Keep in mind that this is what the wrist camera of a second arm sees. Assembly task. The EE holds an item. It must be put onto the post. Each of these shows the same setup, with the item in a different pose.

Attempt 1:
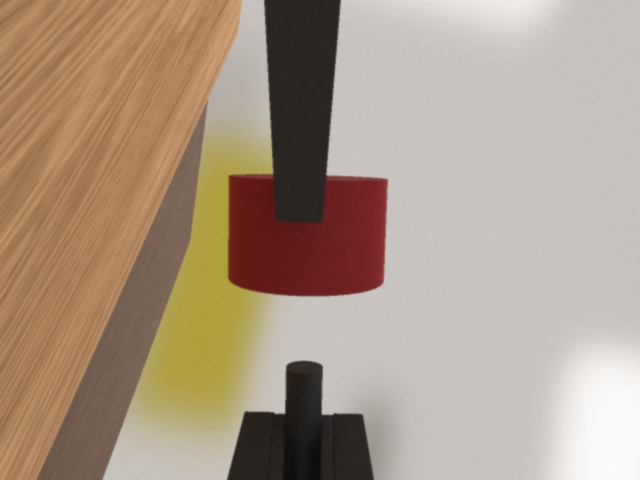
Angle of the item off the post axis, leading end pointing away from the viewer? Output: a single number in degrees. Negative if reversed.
0

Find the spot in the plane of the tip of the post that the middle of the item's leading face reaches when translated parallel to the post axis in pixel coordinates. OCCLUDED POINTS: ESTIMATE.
[304, 366]

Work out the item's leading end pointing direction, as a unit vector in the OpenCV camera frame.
[-0.02, 0.99, 0.14]

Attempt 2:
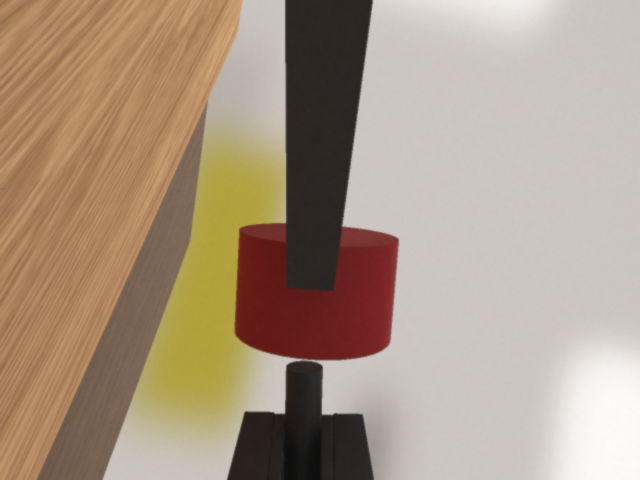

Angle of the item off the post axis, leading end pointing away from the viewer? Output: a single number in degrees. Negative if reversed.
0

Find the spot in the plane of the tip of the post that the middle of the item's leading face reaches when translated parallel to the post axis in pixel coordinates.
[311, 370]

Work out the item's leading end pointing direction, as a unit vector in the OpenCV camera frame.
[-0.07, 0.99, 0.14]

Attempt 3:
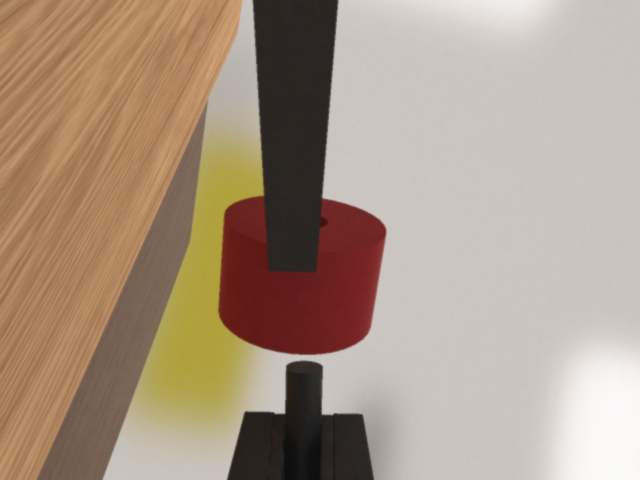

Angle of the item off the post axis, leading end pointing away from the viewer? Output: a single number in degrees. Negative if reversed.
14

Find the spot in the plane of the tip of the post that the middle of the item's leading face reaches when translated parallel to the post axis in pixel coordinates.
[294, 365]

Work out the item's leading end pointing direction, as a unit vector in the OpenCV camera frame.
[-0.11, 0.93, 0.36]

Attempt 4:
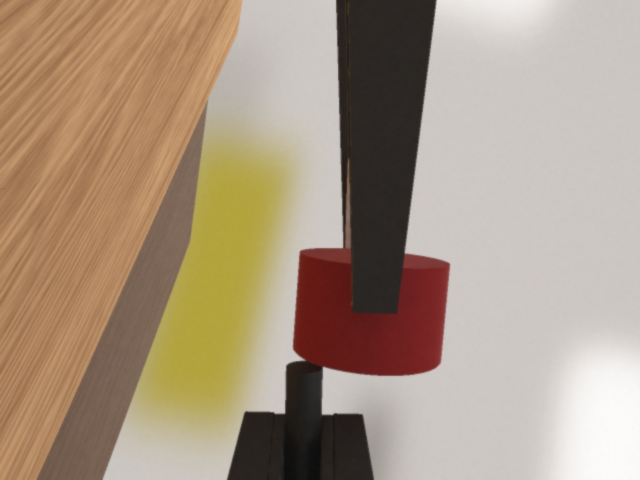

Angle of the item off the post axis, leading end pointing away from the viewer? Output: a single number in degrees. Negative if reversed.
-3

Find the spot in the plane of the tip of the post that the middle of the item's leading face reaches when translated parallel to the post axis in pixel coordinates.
[365, 362]

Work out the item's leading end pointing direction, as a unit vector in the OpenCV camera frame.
[-0.07, 0.99, 0.09]

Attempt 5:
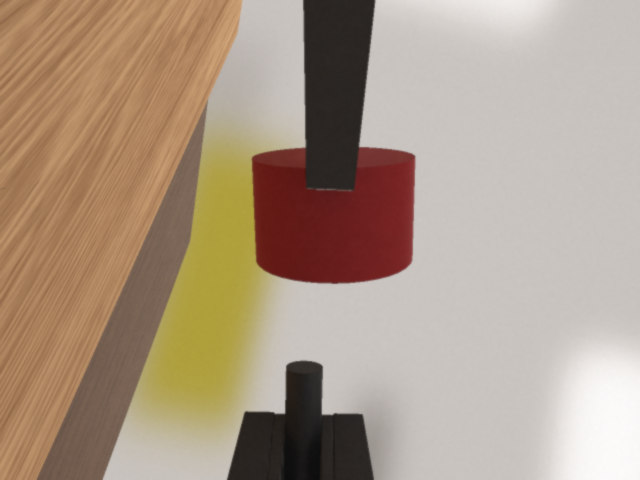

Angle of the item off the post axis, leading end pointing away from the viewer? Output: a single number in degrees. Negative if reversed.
8

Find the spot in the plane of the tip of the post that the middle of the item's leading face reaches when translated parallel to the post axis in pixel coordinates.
[330, 367]

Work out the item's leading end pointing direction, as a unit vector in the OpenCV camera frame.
[0.01, 0.96, 0.27]

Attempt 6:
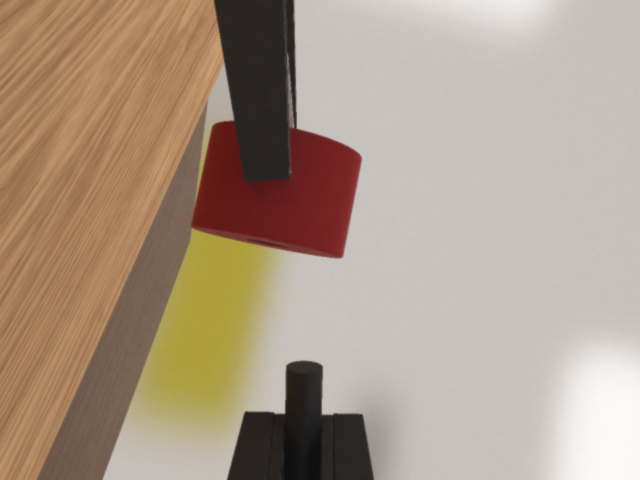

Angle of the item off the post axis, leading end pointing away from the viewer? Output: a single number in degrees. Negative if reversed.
-12

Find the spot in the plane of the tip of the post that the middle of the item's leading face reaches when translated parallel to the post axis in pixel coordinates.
[265, 363]

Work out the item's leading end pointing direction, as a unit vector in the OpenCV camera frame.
[-0.19, 0.98, -0.07]

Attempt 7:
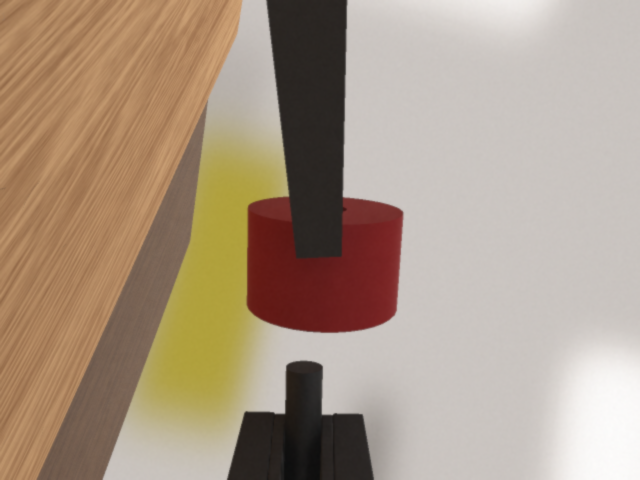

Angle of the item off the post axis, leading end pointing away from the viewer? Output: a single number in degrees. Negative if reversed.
6

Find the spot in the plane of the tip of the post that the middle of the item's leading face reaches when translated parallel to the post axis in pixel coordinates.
[320, 361]

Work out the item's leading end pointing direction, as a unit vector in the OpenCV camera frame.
[-0.04, 0.97, 0.23]

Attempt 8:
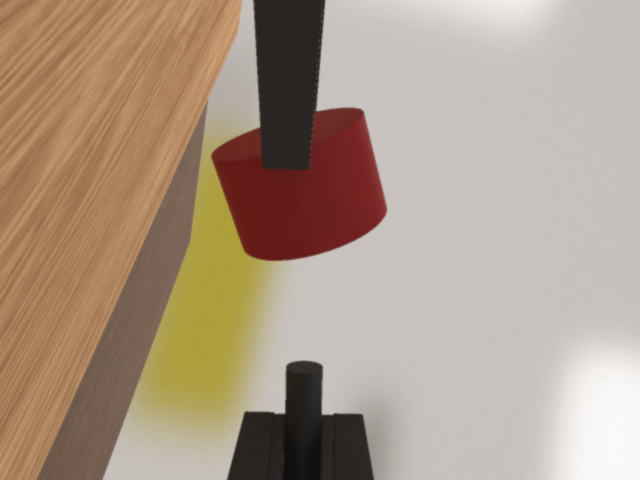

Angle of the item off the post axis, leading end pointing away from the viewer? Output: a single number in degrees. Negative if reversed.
14

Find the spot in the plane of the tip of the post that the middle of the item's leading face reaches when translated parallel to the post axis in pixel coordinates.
[311, 357]

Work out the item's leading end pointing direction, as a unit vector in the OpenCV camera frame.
[0.26, 0.89, 0.36]
